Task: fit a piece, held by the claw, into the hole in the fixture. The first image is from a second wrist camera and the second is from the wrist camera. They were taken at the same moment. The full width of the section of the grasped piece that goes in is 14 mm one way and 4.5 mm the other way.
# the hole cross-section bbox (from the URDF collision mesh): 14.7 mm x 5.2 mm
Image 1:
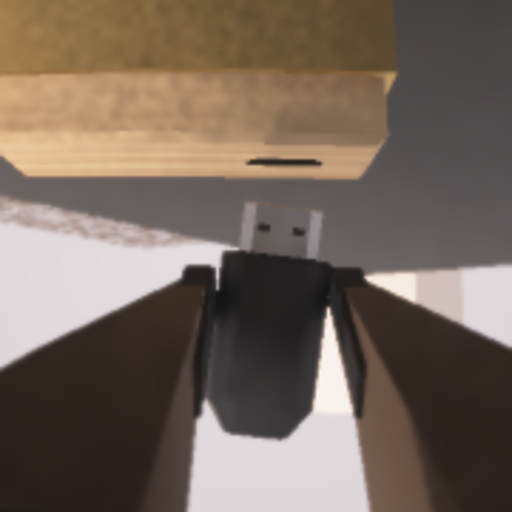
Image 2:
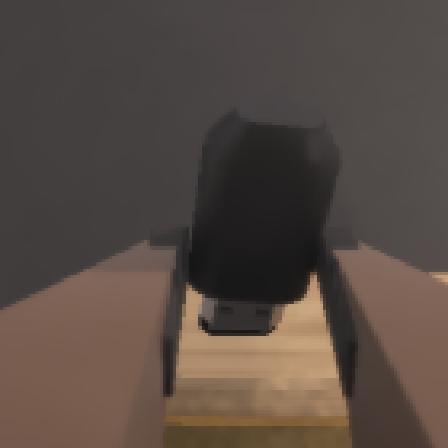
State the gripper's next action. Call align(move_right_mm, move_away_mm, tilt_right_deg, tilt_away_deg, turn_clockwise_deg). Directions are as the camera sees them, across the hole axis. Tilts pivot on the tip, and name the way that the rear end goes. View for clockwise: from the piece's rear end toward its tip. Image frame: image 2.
align(-0.4, 4.8, -6, -10, 0)
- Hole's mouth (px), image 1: [284, 162]
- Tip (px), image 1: [284, 206]
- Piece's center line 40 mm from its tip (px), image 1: [256, 422]
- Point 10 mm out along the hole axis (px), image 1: [284, 214]
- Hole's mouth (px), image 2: [237, 324]
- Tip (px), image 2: [240, 318]
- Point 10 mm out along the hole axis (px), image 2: [238, 294]
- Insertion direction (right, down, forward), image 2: [-0.01, 0.69, 0.73]
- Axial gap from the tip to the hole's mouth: 9.6 mm
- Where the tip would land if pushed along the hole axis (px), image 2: [239, 346]
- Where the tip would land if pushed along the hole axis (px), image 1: [284, 155]
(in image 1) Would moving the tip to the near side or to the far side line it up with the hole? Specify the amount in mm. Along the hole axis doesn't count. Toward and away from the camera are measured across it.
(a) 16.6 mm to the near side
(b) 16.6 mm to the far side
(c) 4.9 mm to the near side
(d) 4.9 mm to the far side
d
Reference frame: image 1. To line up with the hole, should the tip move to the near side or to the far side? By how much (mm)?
Far side, 4.9 mm
